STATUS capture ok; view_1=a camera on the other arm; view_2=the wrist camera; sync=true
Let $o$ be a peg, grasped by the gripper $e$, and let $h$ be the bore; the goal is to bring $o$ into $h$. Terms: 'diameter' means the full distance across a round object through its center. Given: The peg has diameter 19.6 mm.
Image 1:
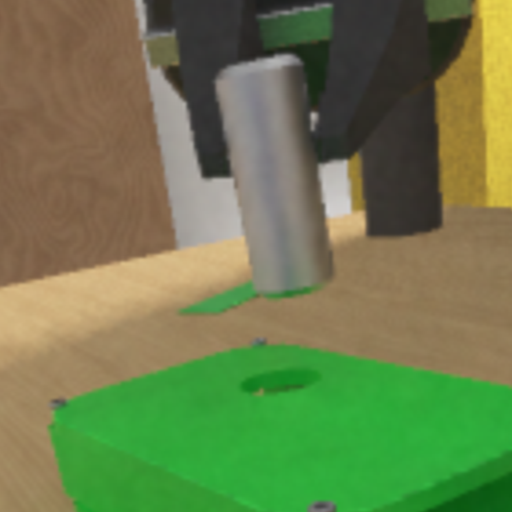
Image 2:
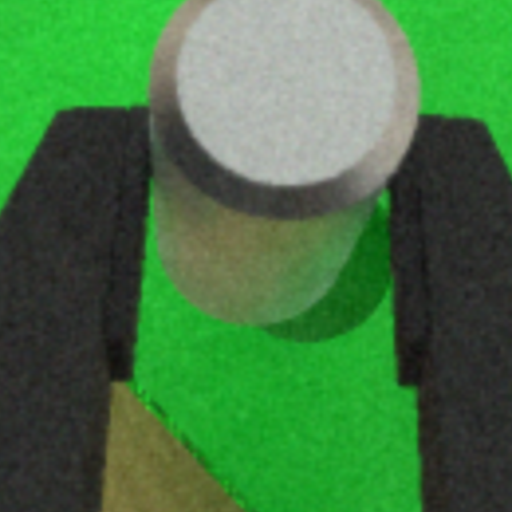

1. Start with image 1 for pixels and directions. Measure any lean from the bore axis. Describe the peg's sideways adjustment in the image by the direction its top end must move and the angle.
Right, 3°
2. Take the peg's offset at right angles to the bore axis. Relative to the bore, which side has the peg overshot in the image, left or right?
Right
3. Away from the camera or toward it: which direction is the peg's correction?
Toward the camera.
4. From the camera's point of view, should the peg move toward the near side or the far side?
Toward the near side.
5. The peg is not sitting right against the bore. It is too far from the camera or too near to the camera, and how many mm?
Too far from the camera, by 1.2 mm.
